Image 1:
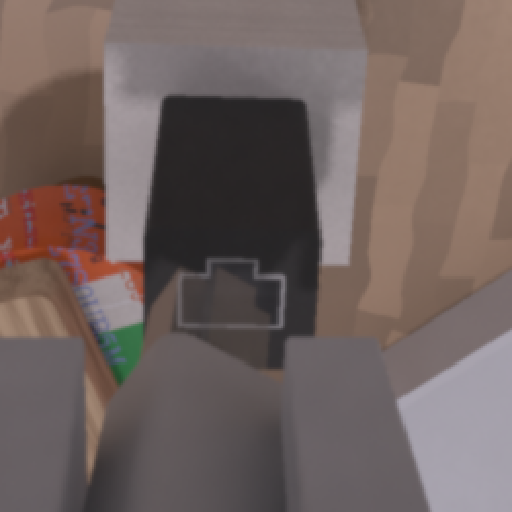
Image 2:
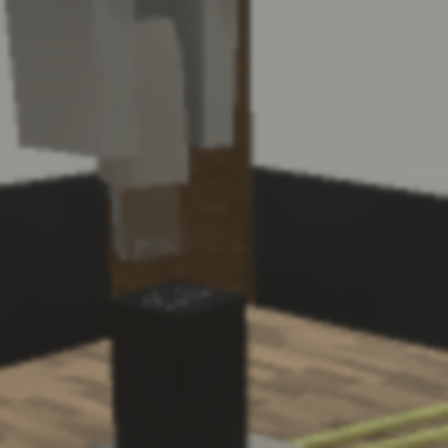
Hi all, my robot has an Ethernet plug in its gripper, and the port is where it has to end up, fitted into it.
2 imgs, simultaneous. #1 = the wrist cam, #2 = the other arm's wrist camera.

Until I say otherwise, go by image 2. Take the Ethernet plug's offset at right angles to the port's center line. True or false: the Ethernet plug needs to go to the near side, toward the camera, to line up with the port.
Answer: True
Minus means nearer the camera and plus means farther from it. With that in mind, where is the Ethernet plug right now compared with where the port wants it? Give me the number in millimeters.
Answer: +2 mm
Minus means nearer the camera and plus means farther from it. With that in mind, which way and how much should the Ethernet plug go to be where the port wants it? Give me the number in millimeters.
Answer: -2 mm
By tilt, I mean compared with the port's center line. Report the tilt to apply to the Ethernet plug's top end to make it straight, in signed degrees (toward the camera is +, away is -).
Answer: -3.0°
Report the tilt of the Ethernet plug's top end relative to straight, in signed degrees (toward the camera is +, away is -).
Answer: +3.0°
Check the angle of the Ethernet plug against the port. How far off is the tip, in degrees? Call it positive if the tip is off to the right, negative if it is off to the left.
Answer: +1.8°
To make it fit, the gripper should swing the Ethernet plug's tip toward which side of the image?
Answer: Left
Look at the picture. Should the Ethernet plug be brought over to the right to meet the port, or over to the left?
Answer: right
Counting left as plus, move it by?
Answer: -5 mm
